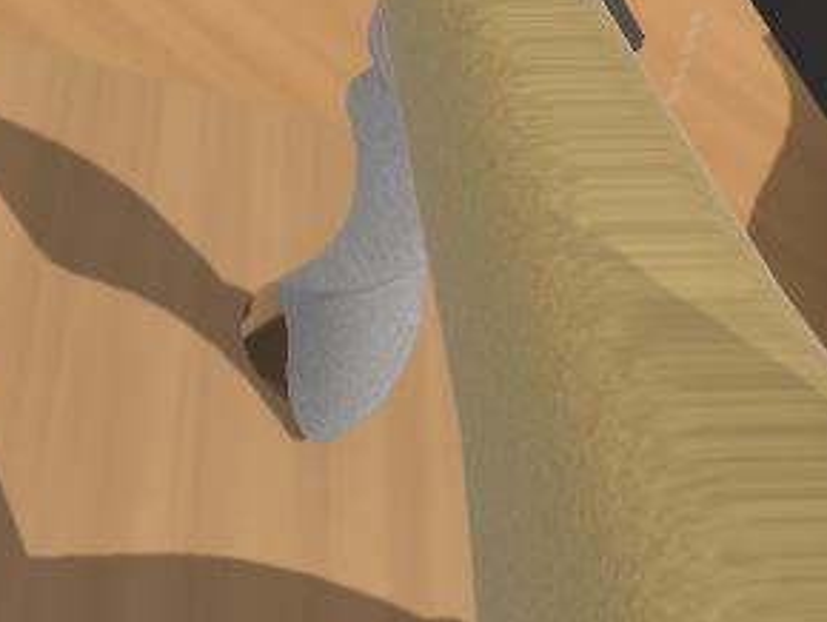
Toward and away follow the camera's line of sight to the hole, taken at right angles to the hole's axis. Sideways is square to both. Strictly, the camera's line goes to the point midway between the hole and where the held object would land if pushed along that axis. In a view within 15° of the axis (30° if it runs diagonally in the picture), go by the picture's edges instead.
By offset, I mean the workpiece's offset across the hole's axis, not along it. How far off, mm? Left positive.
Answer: -2 mm
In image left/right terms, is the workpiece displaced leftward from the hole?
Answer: No
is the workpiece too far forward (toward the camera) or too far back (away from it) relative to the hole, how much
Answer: too far forward, 3 mm
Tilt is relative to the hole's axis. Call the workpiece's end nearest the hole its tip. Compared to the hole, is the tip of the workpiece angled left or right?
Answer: Right.
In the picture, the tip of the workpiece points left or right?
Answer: right
